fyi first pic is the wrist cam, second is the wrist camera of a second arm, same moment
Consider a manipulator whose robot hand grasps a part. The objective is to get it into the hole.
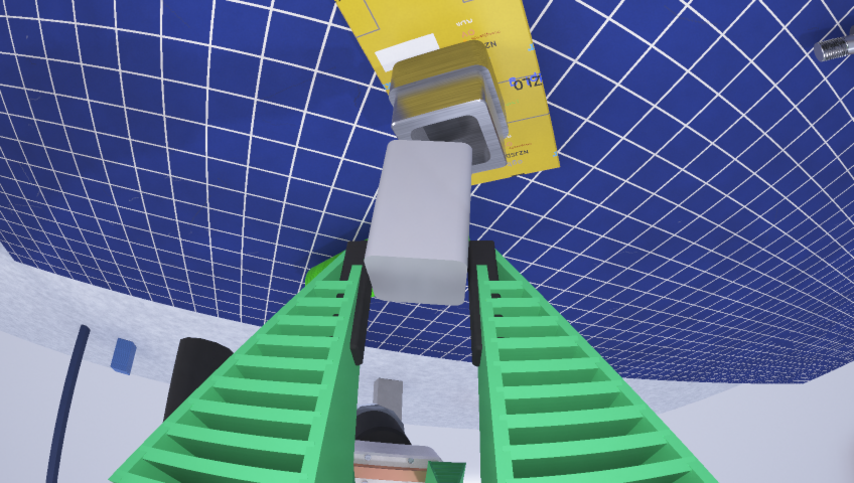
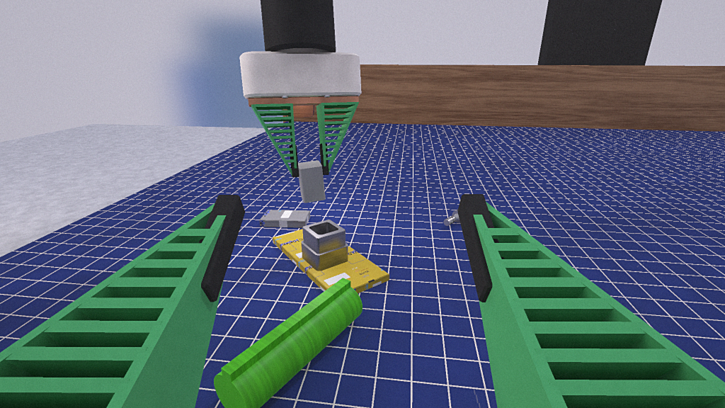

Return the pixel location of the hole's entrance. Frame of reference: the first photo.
(451, 146)
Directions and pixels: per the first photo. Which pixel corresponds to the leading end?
(430, 170)
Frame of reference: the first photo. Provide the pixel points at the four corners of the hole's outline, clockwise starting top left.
(407, 130), (474, 113), (493, 161), (431, 175)
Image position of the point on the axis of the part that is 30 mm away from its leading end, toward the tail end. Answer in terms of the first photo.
(417, 280)
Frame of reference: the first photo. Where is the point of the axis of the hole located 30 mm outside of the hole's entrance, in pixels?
(453, 226)
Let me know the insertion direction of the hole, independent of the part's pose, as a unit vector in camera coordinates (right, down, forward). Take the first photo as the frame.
[0.01, -0.84, 0.54]
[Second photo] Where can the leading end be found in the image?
(313, 197)
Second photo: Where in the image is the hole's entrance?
(323, 228)
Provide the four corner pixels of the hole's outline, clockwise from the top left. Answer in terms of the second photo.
(307, 227), (327, 221), (339, 229), (319, 235)
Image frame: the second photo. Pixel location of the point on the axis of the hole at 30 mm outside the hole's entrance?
(322, 196)
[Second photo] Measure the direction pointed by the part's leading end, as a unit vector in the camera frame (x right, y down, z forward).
[0.06, 0.92, 0.39]
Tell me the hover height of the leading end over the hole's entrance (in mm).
24.2 mm
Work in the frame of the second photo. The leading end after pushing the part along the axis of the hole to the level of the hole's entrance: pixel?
(314, 222)
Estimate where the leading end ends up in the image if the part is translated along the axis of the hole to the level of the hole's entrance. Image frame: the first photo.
(431, 107)
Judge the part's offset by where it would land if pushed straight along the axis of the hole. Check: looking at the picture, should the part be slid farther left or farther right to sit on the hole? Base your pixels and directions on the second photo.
Farther right
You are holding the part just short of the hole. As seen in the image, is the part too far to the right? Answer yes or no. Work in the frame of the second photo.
No
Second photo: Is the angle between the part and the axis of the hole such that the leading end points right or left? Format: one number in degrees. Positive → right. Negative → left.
4
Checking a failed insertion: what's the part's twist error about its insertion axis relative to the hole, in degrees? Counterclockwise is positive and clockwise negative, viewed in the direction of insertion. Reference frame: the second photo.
-19°
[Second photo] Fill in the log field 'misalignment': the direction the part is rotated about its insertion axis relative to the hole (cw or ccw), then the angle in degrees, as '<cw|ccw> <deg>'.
cw 19
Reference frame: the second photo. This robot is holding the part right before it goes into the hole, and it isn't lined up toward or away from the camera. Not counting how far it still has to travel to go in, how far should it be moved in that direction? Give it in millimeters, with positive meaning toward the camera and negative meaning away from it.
+13.9 mm
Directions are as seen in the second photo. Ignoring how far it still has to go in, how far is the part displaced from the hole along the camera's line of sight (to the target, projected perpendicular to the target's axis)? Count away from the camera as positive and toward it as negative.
+13.9 mm
